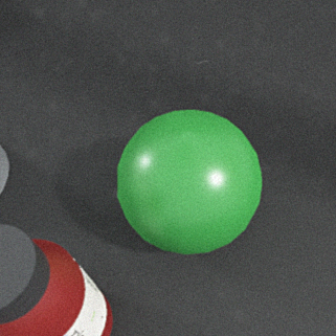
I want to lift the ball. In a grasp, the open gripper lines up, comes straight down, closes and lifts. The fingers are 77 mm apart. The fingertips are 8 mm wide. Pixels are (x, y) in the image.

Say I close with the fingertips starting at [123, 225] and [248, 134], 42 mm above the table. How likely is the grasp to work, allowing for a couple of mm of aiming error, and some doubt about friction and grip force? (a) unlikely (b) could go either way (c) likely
c
